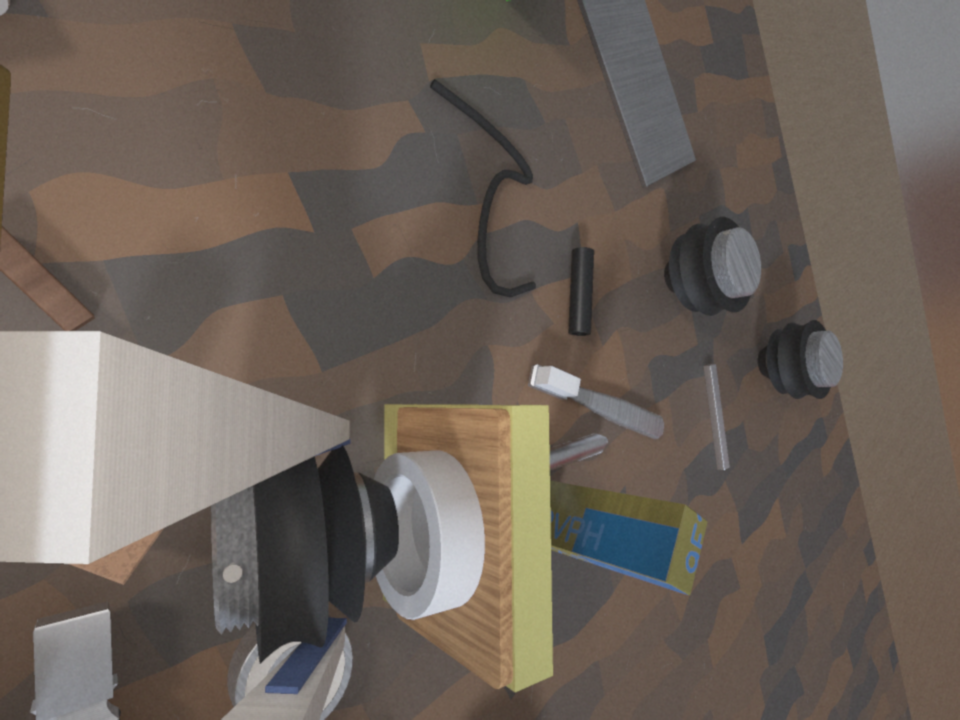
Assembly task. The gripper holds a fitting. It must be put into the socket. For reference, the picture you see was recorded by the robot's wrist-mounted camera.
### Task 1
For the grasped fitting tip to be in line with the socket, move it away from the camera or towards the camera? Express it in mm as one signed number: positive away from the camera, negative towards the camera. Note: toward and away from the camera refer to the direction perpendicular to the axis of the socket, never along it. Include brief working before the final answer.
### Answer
Tip at [388, 521], socket at [399, 533]
Gap along the axis ≈ 3.2 mm
Pushed straight in, it lands at [398, 519]
Its miss has a component of 0.2 px away from the camera
Scale that way ≈ 1.49 px/mm
Offset = 0.2 / 1.49 = 0.1 mm
Final answer: -0.1

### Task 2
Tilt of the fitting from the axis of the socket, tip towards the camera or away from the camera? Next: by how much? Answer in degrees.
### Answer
Towards, 11°

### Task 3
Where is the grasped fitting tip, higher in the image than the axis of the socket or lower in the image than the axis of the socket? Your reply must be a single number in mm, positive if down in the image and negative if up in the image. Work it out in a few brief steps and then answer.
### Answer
Tip at [388, 521], socket at [399, 533]
Gap along the axis ≈ 3.2 mm
Pushed straight in, it lands at [398, 519]
Its miss has a component of 14.0 px up in the image
Scale that way ≈ 3.4 px/mm
Offset = 14.0 / 3.4 = 4.1 mm
Final answer: -4.1
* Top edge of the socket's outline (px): [393, 477]
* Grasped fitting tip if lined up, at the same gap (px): [390, 535]
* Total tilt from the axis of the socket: 11°
